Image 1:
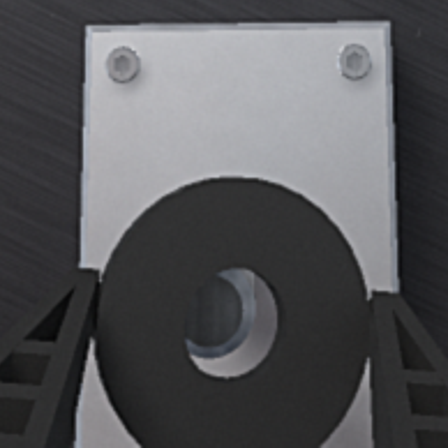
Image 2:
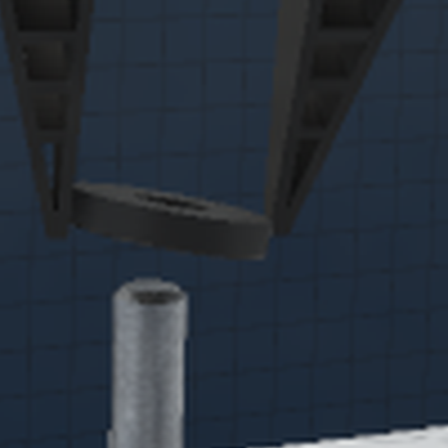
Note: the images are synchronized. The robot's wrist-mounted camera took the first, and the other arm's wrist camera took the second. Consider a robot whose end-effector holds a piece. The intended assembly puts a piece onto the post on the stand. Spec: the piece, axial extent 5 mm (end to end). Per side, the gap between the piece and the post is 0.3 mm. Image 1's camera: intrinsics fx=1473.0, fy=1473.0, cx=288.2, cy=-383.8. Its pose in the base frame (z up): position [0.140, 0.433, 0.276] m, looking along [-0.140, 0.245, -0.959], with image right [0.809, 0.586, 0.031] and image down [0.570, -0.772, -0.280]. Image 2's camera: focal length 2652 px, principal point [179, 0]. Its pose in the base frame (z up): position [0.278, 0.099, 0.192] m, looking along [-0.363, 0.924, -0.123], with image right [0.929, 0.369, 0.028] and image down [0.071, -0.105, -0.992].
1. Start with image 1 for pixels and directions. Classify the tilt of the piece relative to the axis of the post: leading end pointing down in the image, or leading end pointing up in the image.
Down
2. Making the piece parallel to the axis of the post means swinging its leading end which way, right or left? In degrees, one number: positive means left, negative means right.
-10
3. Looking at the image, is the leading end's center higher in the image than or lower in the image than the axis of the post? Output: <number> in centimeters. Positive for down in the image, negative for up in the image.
0.0
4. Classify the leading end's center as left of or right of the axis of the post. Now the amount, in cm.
0.2 cm right
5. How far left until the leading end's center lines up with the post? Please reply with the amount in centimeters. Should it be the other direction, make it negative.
0.2
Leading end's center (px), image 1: [227, 320]
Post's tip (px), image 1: [209, 311]
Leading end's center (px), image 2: [165, 239]
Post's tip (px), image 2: [150, 286]
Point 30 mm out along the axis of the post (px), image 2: [156, 56]
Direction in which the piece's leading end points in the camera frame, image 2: [-0.18, 0.98, 0.01]
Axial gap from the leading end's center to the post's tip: 0.6 cm
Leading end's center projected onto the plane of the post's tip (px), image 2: [164, 285]
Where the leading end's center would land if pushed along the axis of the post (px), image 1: [228, 309]
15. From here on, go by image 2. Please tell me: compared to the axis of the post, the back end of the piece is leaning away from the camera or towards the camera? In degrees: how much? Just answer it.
6° away
